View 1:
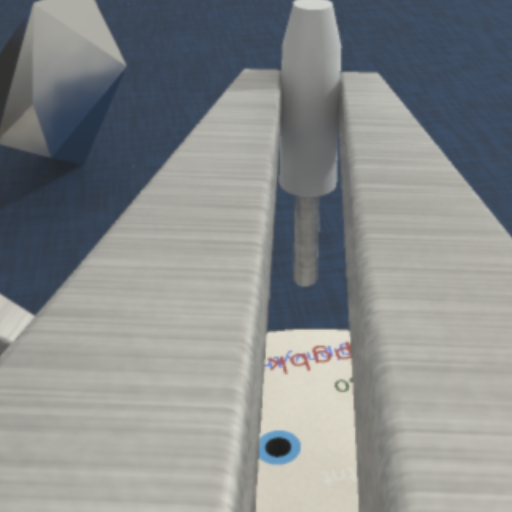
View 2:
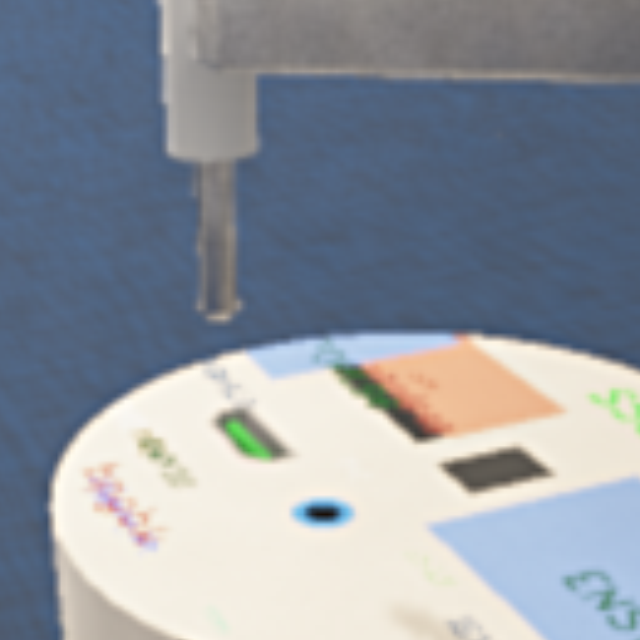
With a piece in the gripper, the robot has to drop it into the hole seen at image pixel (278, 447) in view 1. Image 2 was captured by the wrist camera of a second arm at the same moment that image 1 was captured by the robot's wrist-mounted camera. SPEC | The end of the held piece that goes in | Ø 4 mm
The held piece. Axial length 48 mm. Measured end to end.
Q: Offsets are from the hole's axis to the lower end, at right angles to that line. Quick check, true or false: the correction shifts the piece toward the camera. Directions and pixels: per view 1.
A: True
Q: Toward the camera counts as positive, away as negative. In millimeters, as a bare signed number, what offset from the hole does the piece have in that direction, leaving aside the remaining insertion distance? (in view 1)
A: -10.1
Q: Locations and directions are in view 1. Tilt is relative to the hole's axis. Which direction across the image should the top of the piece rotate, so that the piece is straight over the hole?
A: Left
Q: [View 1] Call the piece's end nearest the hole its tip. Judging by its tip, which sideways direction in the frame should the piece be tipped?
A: Right
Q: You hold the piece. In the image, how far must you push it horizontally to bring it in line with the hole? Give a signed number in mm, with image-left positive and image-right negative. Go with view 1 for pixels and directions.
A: +5.3 mm
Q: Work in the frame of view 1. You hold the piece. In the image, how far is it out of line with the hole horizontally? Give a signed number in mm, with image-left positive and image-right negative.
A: -5.3 mm
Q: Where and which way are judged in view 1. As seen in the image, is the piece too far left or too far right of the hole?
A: Too far right
